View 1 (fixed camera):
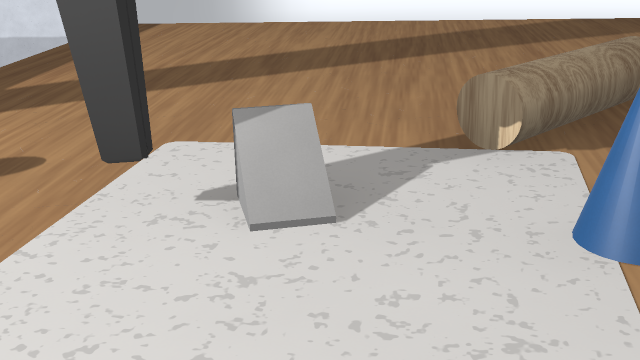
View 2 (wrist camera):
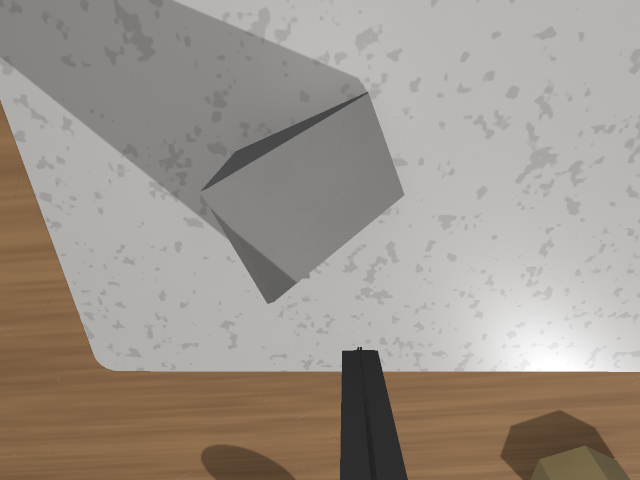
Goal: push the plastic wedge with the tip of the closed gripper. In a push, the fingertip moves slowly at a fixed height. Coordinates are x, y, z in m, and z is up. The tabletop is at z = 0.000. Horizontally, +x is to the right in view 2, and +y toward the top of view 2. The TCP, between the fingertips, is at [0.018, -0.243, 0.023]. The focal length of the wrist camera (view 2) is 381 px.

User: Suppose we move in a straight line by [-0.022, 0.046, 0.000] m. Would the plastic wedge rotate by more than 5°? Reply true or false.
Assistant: true

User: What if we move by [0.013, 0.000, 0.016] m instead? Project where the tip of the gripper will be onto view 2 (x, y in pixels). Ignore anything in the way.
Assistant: [403, 402]
